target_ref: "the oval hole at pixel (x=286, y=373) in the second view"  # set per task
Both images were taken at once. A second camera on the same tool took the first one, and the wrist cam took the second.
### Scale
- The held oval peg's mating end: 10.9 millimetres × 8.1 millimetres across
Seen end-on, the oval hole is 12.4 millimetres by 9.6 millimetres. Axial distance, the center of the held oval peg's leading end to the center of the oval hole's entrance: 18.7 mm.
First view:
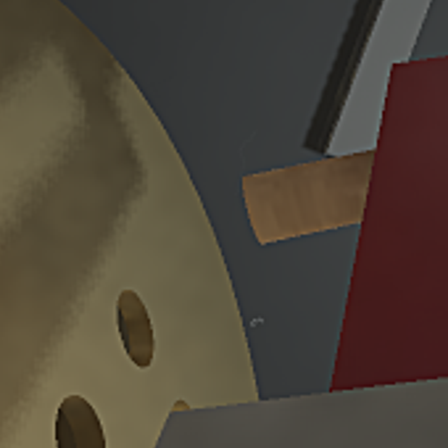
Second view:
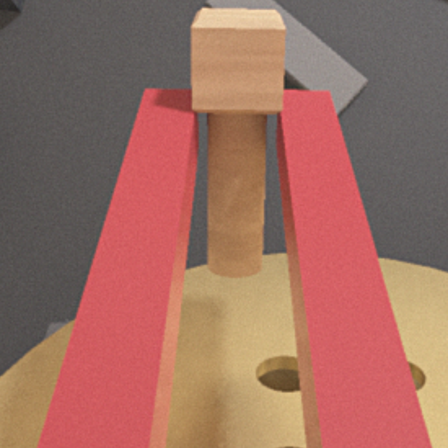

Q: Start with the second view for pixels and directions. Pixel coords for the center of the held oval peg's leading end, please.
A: (235, 266)
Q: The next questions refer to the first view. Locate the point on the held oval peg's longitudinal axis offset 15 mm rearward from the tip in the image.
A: (352, 189)
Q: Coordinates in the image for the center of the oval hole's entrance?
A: (136, 328)
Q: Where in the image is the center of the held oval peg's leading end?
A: (253, 210)
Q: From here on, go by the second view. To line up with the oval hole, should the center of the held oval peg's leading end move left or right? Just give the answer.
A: right
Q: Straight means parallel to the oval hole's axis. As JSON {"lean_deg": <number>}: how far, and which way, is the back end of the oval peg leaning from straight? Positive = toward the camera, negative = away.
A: {"lean_deg": -6}
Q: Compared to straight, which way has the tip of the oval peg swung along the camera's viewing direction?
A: Toward the camera
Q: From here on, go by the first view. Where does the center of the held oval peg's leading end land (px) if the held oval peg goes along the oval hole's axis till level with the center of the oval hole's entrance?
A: (129, 231)
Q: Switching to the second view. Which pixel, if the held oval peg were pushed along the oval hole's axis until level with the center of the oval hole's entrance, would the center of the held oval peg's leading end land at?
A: (234, 337)
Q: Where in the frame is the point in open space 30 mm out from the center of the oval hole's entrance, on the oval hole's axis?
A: (293, 249)
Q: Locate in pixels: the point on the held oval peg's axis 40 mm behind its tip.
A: (237, 69)
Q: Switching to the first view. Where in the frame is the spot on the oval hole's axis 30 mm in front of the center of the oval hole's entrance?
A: (341, 293)
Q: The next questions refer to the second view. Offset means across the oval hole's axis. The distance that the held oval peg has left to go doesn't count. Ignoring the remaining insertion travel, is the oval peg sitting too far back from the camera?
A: Yes.
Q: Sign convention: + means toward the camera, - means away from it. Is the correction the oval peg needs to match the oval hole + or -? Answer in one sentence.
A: The correction is +.
